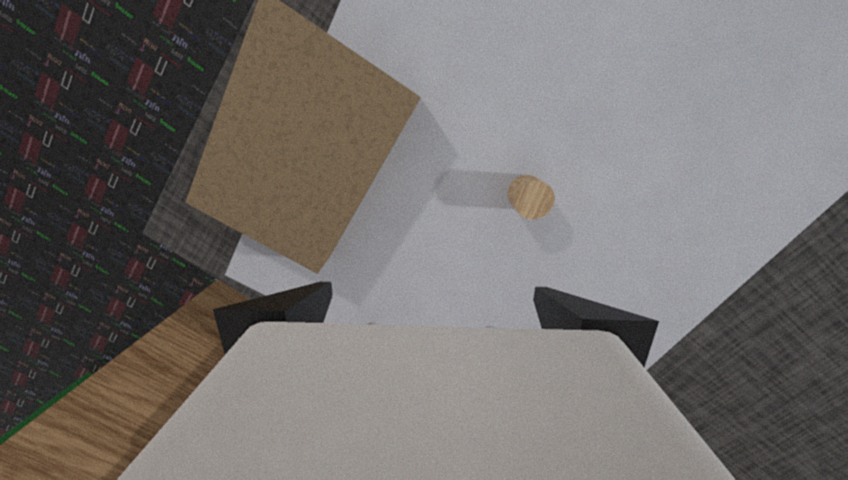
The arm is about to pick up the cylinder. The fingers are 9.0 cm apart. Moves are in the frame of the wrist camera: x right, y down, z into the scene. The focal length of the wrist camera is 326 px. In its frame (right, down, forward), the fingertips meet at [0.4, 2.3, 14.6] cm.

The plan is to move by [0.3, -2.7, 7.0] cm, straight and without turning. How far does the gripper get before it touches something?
All the way
